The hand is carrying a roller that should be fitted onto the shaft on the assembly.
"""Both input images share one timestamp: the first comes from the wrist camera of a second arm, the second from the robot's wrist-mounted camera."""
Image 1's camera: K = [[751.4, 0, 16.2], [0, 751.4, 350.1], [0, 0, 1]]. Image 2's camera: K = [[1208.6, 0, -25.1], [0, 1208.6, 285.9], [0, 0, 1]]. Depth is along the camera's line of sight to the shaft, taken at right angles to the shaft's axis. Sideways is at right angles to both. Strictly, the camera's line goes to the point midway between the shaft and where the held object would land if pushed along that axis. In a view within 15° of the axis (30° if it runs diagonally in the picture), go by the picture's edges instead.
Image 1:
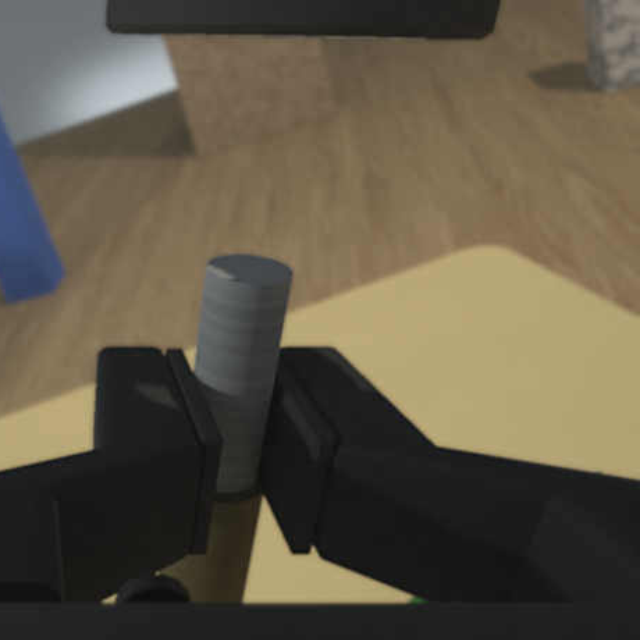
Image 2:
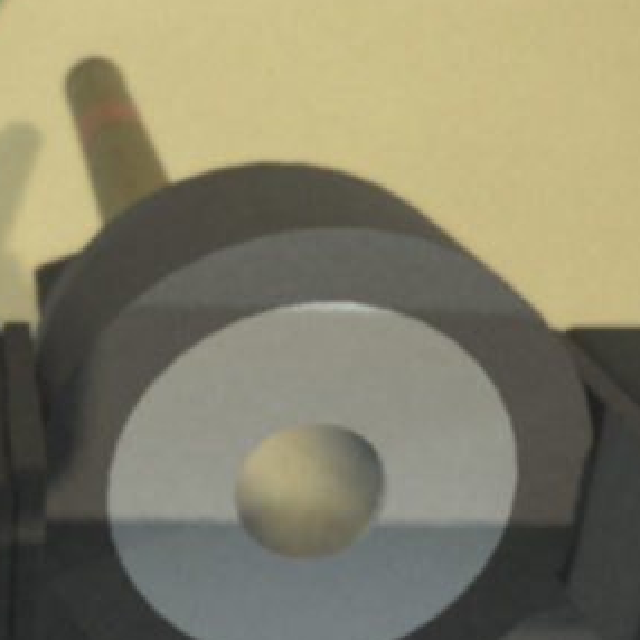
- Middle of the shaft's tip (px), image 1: (249, 268)
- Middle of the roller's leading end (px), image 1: (285, 36)
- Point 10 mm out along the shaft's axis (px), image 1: (263, 179)
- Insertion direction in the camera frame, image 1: [0.00, 0.89, 0.46]
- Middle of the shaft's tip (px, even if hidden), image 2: (201, 381)
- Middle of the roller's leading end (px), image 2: (254, 382)
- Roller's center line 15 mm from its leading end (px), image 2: (296, 464)
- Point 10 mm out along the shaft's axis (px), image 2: (218, 429)
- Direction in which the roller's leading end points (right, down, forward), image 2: [0.01, -0.34, 0.94]
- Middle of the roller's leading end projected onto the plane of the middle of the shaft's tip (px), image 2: (206, 274)
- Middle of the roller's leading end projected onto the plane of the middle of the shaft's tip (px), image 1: (254, 233)
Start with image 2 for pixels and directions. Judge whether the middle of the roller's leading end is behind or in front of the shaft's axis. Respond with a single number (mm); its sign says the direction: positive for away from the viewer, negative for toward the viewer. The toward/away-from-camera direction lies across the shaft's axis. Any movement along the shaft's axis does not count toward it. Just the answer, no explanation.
-12
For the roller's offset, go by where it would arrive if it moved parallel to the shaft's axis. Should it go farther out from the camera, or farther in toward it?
Farther out from the camera, 12 mm.
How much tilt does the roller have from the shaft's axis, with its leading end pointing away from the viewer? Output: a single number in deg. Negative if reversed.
5
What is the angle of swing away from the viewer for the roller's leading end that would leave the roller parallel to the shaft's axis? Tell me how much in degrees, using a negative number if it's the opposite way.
-5
